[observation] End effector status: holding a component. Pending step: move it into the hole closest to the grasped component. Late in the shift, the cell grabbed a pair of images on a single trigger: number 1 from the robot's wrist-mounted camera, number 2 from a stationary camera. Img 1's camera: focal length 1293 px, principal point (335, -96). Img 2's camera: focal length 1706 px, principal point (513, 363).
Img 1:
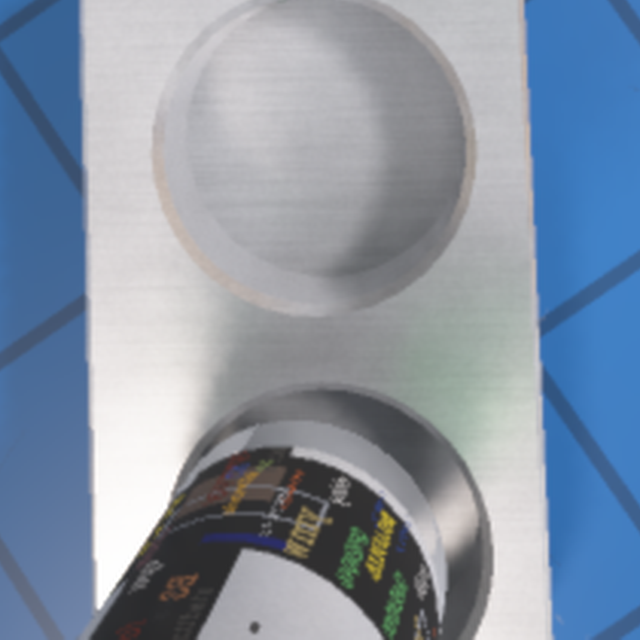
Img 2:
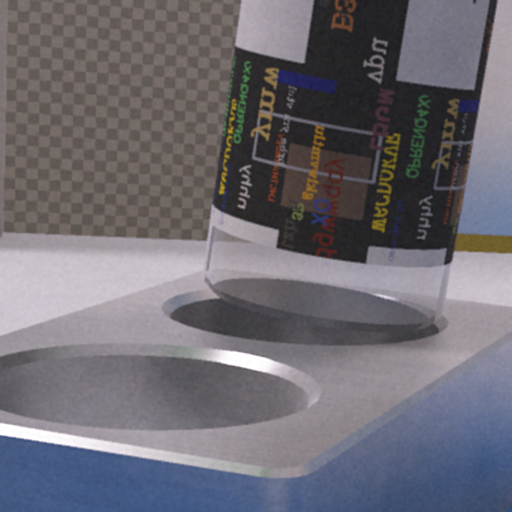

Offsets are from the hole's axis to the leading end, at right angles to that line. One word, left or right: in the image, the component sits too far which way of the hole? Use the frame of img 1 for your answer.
left

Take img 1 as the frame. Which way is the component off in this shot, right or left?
It's off to the left.

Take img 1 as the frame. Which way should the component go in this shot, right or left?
It should go right.

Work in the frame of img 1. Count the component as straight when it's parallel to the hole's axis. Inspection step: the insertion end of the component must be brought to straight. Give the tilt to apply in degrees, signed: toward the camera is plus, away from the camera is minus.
-4°

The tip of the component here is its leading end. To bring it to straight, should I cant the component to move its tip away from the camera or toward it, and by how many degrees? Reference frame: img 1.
Tip away from the camera, 4°

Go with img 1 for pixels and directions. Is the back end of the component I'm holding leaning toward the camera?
No.

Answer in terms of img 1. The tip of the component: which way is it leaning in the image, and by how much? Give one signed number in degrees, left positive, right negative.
-4°

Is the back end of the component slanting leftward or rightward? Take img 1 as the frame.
It slants leftward.

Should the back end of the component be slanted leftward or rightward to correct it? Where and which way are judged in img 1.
It should be slanted rightward.

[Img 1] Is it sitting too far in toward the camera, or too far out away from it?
Too far out away from it

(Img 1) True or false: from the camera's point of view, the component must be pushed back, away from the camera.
False
